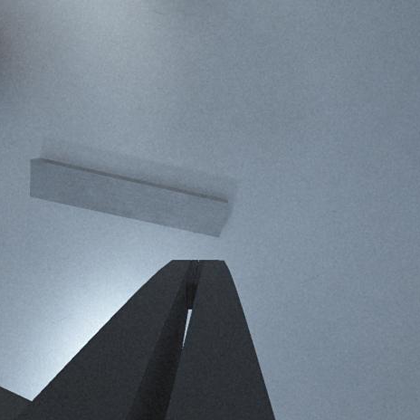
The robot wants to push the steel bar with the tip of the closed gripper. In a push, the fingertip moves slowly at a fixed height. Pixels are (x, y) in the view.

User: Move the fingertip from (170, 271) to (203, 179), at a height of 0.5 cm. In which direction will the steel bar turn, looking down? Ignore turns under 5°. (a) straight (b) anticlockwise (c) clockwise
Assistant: b
